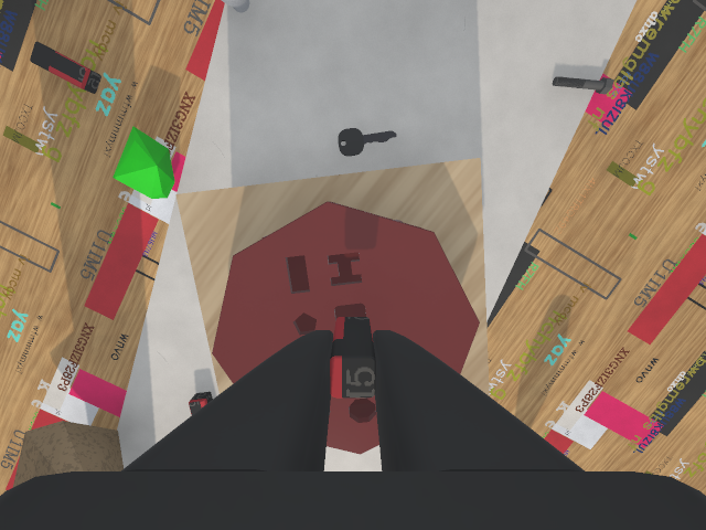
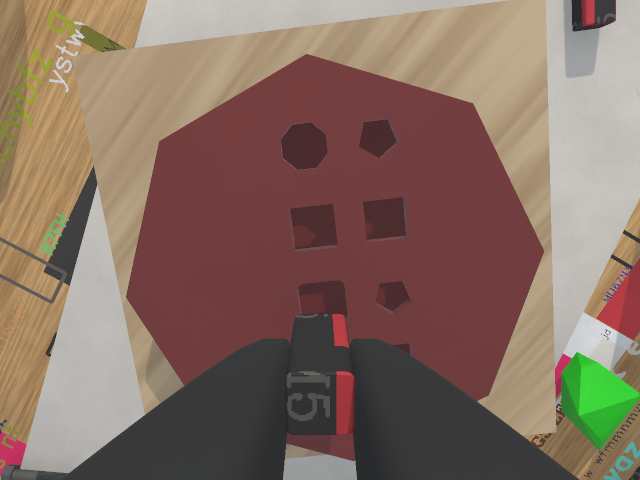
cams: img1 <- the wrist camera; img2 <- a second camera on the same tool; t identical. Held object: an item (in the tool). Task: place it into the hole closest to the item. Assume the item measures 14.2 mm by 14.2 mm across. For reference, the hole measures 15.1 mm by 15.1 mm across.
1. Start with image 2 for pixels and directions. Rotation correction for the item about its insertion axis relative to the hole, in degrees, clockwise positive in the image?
-7

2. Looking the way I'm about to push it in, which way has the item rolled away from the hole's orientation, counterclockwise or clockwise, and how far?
Clockwise, 7°.

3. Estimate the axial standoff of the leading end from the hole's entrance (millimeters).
21.4 mm

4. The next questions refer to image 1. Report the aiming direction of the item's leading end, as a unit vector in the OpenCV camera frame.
[0.00, -0.19, 0.98]

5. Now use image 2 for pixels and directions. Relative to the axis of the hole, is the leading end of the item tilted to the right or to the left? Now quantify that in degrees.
left, 1 degree

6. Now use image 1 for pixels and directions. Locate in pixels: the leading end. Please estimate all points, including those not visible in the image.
(352,332)

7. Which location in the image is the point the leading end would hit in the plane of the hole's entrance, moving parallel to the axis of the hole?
(352,314)

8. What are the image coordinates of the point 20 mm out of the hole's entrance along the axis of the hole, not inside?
(351,336)

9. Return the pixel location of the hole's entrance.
(351,319)

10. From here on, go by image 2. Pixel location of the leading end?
(320,337)

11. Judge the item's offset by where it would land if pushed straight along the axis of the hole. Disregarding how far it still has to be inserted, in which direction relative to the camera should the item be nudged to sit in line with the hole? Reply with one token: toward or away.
toward

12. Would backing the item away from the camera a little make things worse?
Yes

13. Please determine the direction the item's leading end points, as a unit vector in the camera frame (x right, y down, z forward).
[0.00, -0.19, 0.98]

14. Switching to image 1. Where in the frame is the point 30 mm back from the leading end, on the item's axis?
(352,369)

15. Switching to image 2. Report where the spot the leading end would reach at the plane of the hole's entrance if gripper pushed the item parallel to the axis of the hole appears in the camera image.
(320,311)

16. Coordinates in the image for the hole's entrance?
(322,304)

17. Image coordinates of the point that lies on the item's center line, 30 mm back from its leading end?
(320,392)
